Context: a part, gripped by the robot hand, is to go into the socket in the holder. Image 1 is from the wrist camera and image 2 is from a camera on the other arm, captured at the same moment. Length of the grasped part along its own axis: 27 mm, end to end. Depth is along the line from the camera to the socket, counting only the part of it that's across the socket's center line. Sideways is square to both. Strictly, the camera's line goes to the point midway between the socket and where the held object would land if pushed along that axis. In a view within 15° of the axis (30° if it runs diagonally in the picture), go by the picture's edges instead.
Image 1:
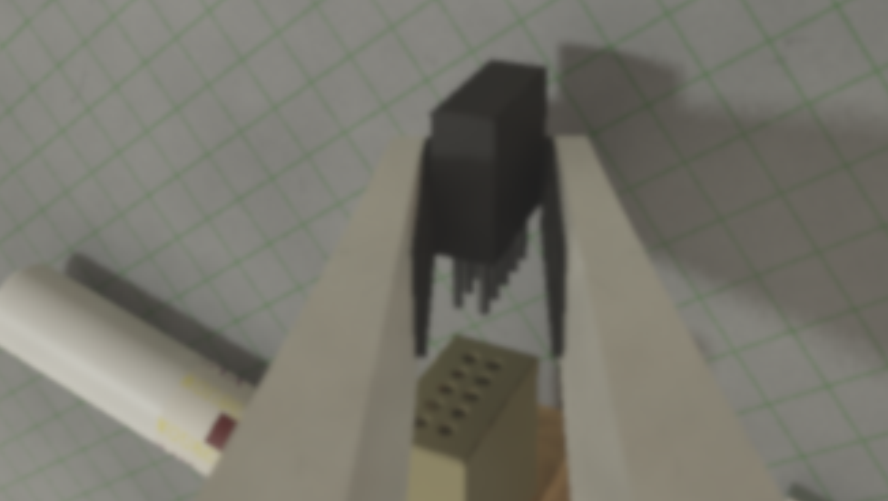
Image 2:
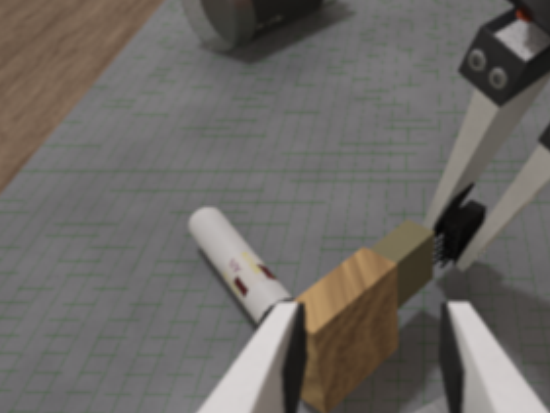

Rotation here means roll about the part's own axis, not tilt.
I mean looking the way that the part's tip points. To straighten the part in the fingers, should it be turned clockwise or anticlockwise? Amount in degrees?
21.5 degrees anticlockwise
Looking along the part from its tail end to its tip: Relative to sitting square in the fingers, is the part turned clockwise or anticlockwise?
Clockwise
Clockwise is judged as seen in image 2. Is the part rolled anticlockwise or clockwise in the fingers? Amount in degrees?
21.5 degrees anticlockwise
